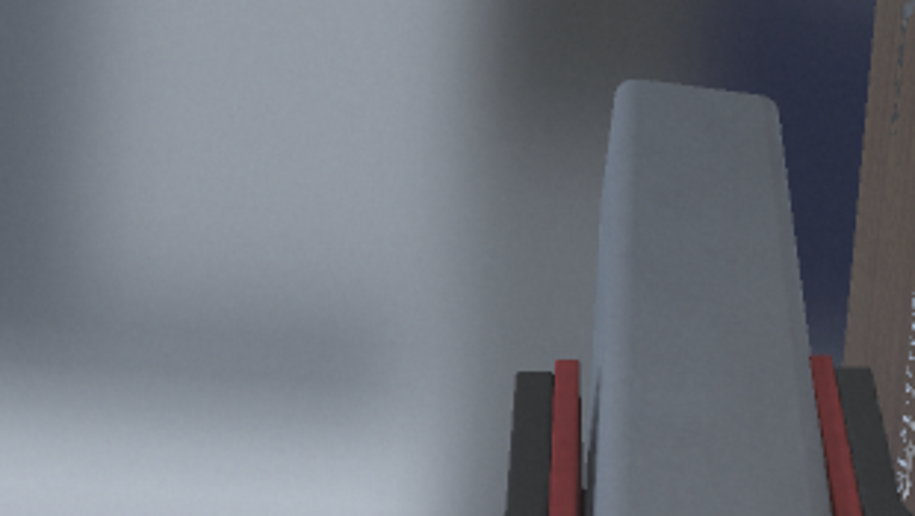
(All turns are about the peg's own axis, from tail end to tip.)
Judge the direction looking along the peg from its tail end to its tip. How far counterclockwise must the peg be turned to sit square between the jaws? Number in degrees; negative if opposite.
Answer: 7
